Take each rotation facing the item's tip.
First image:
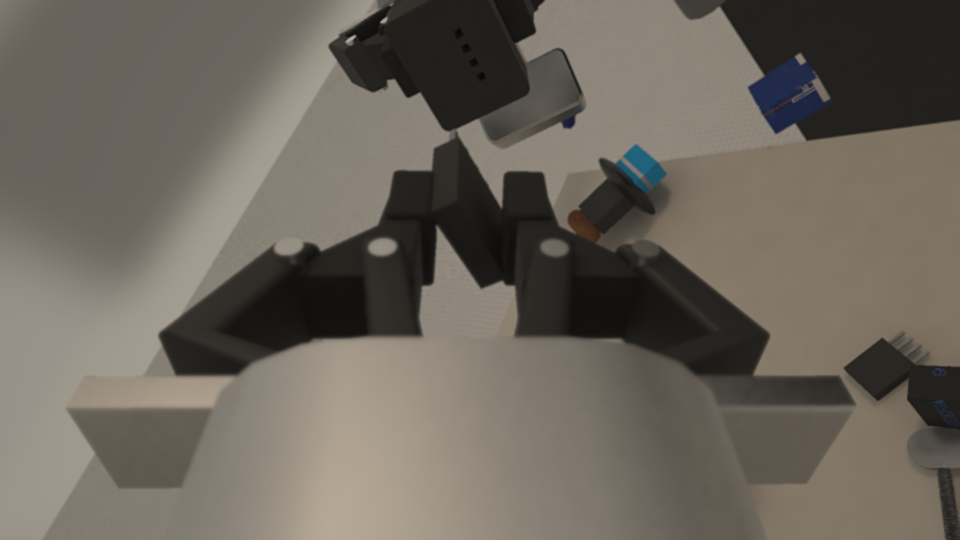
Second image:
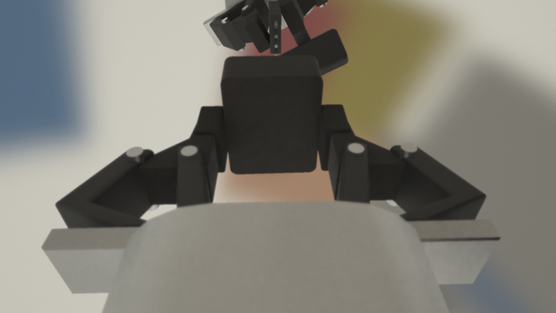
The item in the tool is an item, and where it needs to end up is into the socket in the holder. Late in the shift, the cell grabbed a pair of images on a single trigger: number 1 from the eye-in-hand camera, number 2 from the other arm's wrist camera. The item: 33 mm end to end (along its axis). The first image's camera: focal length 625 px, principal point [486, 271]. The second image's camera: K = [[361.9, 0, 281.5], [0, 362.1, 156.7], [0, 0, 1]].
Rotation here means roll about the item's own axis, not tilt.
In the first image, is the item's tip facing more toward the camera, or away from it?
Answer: Away

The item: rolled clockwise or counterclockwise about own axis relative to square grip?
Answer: Clockwise
